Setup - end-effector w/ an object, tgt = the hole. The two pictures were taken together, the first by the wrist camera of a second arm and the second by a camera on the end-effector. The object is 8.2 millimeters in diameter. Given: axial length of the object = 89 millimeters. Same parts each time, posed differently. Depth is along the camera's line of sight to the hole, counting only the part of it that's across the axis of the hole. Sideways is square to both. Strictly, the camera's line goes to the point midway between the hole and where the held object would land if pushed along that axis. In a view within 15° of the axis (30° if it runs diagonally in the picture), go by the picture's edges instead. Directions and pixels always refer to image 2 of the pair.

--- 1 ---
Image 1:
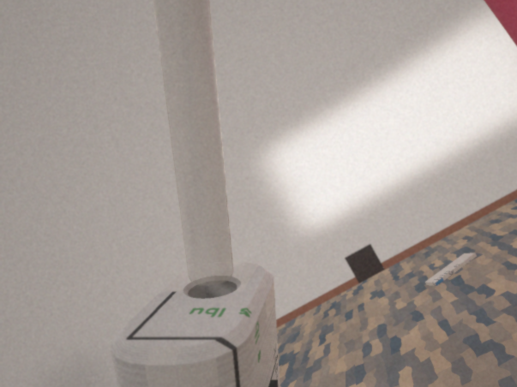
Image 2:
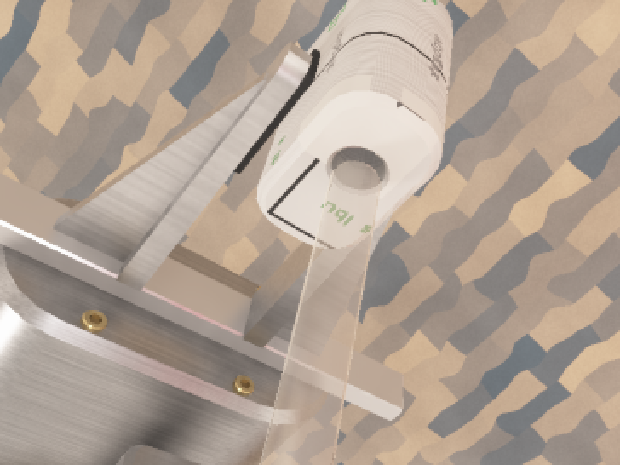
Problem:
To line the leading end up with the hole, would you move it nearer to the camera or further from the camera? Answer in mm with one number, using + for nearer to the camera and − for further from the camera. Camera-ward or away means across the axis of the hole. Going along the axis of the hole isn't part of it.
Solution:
0.0

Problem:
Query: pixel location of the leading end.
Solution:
[356, 178]

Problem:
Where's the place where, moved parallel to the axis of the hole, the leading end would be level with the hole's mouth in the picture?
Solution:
[358, 171]

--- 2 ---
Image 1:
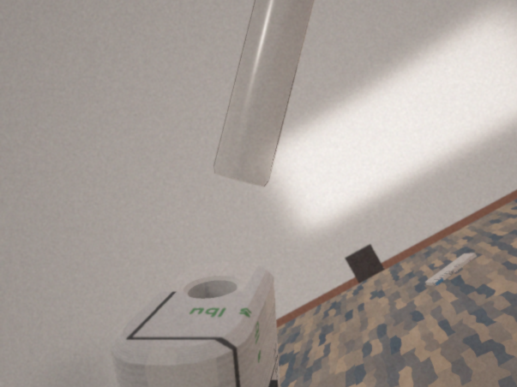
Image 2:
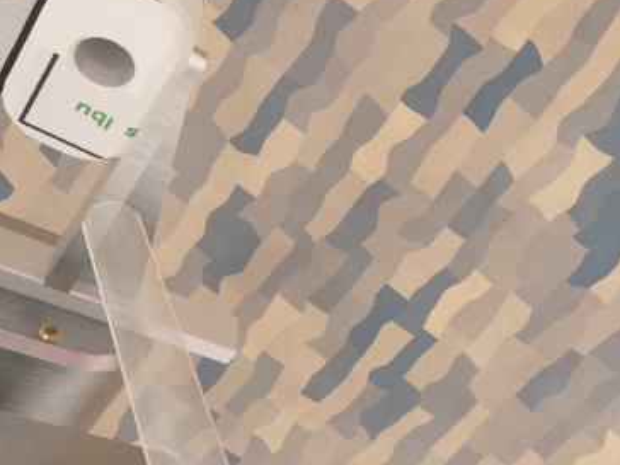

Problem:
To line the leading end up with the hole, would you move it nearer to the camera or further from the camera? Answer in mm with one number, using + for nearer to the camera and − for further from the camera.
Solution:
+12.1

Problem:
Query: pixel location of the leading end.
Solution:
[111, 220]

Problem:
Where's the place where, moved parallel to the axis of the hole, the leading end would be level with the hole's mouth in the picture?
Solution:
[135, 138]
